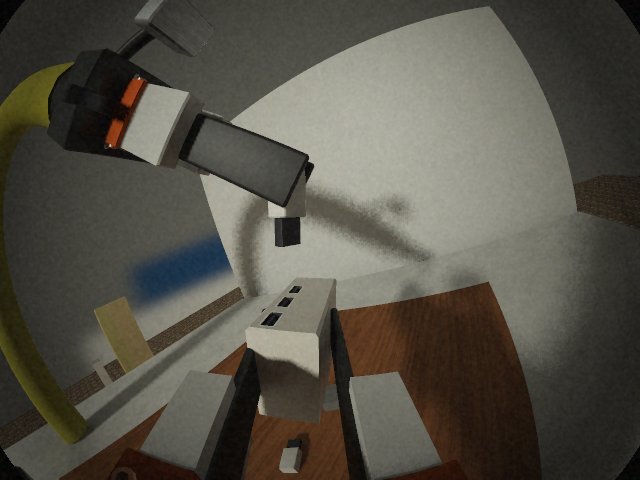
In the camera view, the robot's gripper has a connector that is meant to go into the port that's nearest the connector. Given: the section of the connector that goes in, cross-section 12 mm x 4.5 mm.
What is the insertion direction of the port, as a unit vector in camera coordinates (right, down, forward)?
[0.01, 1.00, 0.10]

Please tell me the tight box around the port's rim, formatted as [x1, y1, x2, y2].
[276, 297, 294, 307]

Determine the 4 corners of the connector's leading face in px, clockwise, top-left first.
[274, 246], [293, 243], [301, 244], [282, 247]

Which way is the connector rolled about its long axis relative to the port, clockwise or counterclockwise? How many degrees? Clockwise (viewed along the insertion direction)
26 degrees clockwise

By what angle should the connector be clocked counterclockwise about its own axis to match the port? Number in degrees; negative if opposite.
+26

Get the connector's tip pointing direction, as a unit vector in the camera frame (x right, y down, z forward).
[0.02, 0.99, 0.11]

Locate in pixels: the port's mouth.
[285, 301]

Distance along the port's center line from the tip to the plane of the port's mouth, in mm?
26.0 mm

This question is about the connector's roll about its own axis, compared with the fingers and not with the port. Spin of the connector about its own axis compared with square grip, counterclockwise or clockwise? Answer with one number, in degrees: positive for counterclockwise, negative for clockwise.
-30

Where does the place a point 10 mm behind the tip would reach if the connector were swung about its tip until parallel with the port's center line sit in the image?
[287, 222]

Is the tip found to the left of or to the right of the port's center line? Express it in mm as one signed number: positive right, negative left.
+2.0

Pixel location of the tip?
[288, 245]

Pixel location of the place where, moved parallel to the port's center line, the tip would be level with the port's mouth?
[290, 302]
